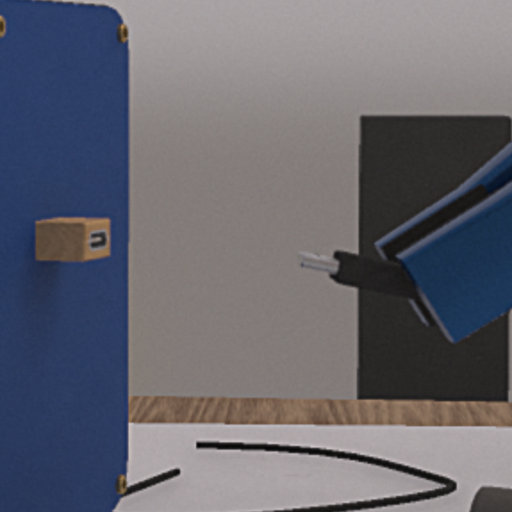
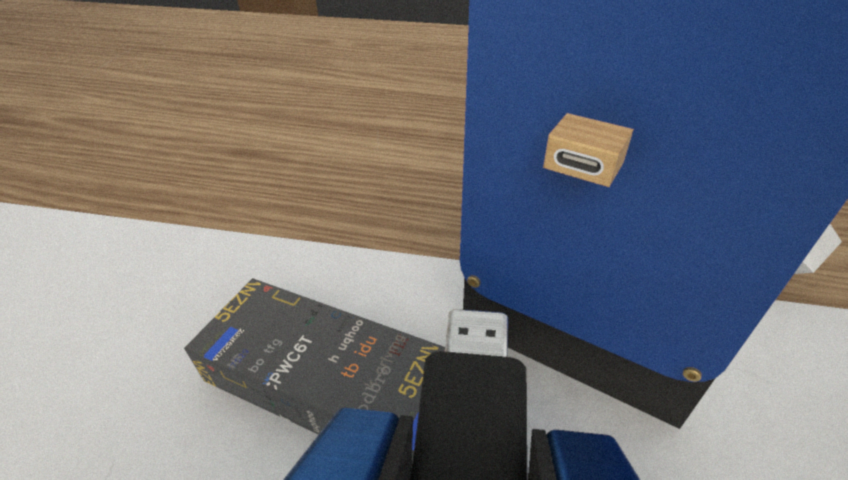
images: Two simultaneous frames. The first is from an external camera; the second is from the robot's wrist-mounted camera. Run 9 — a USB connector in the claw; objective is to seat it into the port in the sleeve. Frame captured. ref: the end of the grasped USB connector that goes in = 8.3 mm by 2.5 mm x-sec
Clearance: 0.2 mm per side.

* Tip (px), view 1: [299, 258]
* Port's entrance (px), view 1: [98, 240]
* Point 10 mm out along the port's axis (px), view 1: [145, 241]
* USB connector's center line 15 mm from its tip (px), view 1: [376, 275]
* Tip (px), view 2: [478, 314]
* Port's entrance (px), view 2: [578, 161]
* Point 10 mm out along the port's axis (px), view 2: [559, 188]
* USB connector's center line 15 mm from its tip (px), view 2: [471, 424]
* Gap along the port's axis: 41 mm
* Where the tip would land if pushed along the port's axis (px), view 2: [576, 171]
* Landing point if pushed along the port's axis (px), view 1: [98, 251]
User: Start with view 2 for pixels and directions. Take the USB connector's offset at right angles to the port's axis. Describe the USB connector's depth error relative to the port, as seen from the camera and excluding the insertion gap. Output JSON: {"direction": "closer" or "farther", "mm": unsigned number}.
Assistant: {"direction": "farther", "mm": 2}
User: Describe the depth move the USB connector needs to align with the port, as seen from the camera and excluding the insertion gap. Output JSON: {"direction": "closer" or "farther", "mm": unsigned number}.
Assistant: {"direction": "closer", "mm": 2}
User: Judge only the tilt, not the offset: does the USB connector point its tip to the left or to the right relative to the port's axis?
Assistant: Left
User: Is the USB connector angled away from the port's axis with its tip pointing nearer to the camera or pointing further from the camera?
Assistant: Nearer
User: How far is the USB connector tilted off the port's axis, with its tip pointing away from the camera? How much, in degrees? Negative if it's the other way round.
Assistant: -4
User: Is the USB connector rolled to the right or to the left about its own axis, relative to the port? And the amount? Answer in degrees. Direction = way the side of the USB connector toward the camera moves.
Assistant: 2° right
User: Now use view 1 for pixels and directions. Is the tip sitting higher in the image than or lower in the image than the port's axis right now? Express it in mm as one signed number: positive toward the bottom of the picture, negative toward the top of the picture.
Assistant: 2
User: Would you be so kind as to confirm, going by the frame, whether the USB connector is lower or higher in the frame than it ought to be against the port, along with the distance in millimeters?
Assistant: Lower, 2 mm
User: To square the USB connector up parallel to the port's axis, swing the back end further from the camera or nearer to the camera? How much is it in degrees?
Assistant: 26° nearer
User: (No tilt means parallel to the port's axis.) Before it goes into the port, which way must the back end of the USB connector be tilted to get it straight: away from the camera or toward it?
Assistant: The back end must be tilted 26° toward the camera.
